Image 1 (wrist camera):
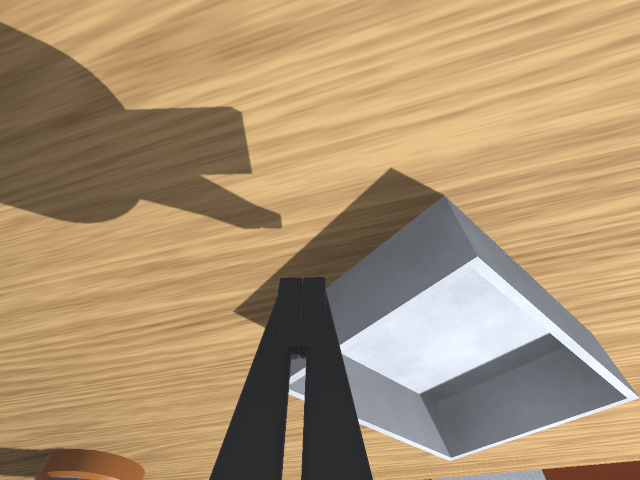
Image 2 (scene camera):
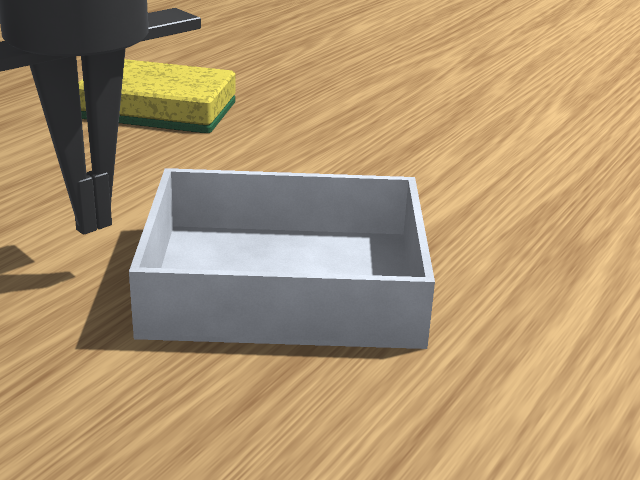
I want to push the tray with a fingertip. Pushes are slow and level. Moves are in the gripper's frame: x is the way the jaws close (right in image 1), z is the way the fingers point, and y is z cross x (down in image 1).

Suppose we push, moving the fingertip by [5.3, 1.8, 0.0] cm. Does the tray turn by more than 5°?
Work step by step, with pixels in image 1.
The push goes from [303, 283] to [433, 310].
In image 1, it goes mostly right.
The center of mass is at [444, 347]. Projected to the push's height, it's at [453, 375].
The push's line passes above the center of mass.
Pushing right, above the center of mass, turns it clockwise.
Answer: Yes.

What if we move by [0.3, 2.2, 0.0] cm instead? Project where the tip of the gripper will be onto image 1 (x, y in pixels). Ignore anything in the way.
[314, 319]

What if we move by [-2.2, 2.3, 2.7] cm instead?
[262, 276]
